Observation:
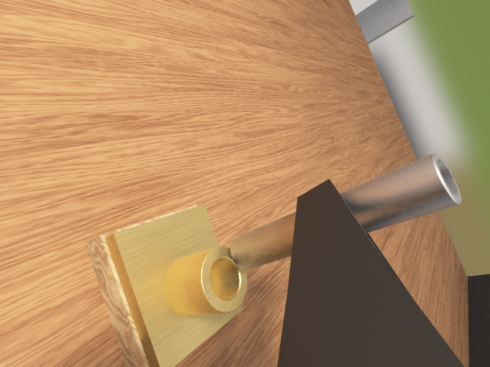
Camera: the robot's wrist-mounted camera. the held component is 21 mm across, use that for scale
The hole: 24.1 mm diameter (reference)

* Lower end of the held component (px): (243, 252)
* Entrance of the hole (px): (226, 278)
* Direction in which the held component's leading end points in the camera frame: [-0.66, 0.38, 0.65]
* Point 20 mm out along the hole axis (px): (251, 273)
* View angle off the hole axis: 45°
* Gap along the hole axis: 7.1 mm
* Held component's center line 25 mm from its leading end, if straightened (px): (275, 244)
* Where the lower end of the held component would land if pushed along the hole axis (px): (235, 254)
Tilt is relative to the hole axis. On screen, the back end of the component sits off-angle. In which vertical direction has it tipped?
Up
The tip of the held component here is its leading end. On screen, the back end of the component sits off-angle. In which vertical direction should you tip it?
Down
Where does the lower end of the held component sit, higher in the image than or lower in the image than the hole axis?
Higher
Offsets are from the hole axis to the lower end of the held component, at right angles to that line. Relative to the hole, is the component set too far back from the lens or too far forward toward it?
Too far back from the lens, 11.8 mm.
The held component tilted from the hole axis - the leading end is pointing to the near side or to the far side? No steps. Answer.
Far side
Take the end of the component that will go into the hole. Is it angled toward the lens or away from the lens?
Away from the lens
